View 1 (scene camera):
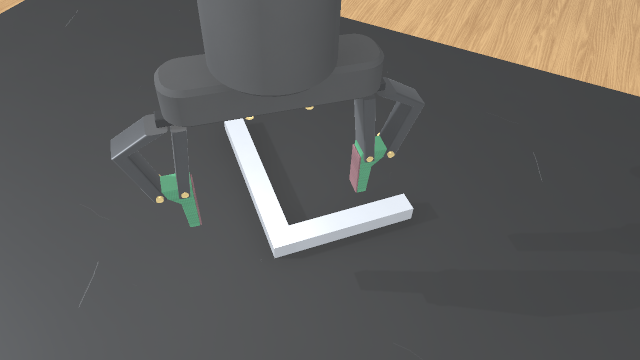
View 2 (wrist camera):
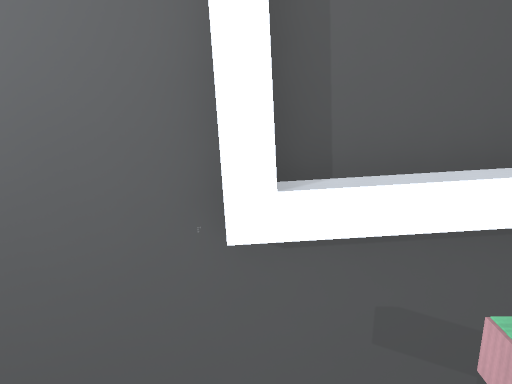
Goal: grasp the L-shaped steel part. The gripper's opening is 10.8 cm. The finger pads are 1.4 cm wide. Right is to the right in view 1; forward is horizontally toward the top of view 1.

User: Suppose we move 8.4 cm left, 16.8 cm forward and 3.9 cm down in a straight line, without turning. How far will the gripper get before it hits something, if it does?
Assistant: All the way
